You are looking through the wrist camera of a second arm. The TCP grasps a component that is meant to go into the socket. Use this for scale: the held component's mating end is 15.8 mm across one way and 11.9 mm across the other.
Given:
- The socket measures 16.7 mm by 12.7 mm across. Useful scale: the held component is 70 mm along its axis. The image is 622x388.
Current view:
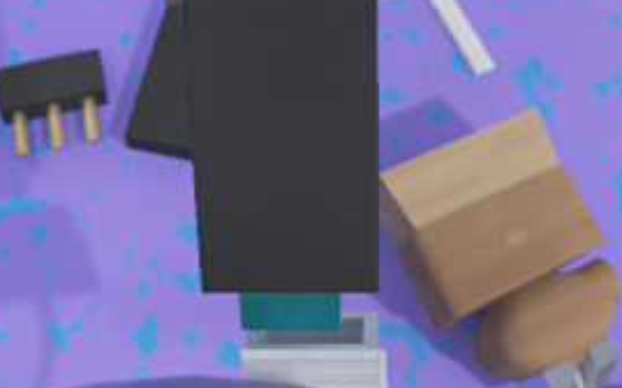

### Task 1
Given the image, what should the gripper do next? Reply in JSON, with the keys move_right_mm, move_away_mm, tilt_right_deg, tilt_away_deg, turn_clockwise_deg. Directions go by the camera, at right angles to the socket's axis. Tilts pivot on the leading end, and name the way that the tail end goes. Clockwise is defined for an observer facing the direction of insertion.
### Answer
{"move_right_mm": 3.1, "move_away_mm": 2.6, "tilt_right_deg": 0, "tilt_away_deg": 0, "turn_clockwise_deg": -1}
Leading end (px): [294, 318]
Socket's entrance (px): [313, 329]
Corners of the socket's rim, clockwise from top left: [268, 316], [363, 316], [361, 343], [259, 343]
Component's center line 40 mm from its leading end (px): [285, 73]
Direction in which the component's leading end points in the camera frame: [0.02, 0.92, 0.40]
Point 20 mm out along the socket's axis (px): [309, 213]
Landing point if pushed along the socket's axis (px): [294, 335]
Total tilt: 0°
